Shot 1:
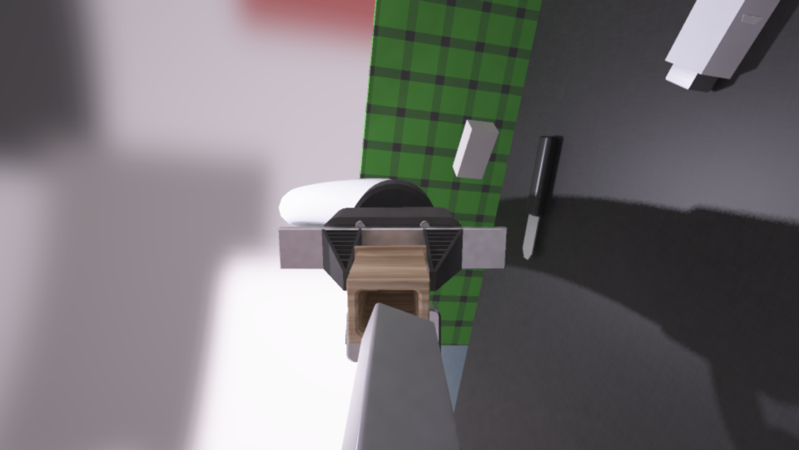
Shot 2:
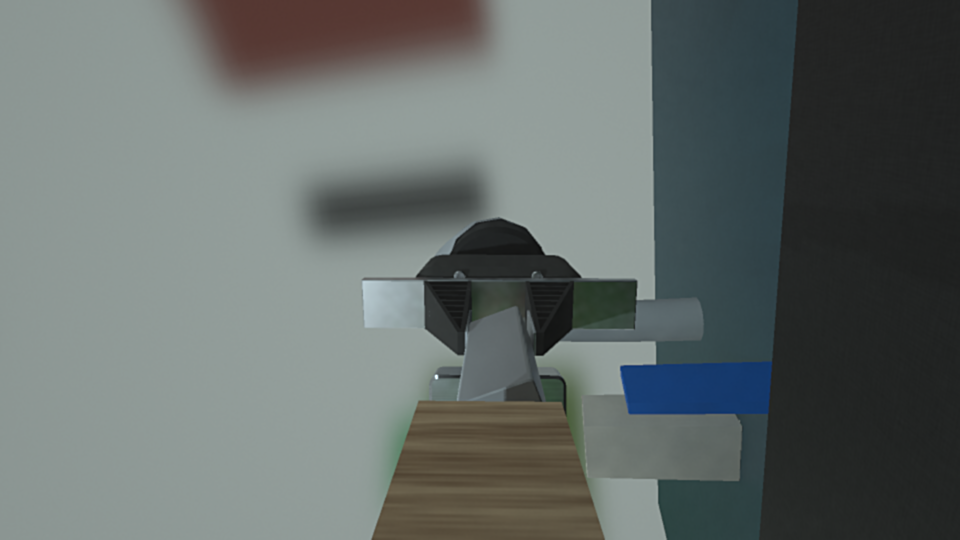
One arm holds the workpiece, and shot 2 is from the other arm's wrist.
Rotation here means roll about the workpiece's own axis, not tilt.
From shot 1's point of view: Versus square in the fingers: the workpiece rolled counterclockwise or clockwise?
Clockwise
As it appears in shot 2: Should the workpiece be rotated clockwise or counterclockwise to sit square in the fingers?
Clockwise
